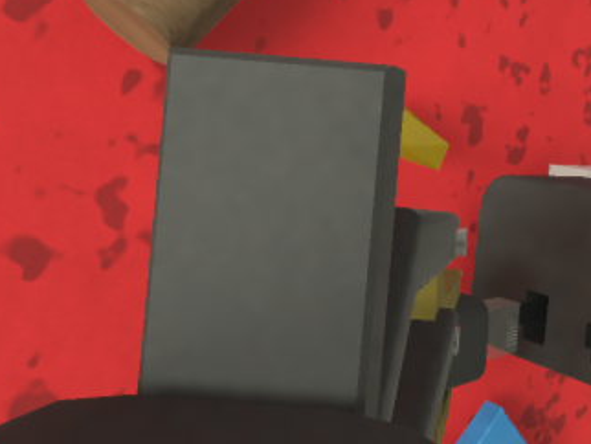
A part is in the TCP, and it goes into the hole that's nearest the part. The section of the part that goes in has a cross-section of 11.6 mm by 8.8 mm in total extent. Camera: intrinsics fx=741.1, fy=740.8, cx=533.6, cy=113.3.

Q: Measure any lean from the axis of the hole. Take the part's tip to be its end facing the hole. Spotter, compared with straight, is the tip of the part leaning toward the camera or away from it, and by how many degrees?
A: Away from the camera, 3°
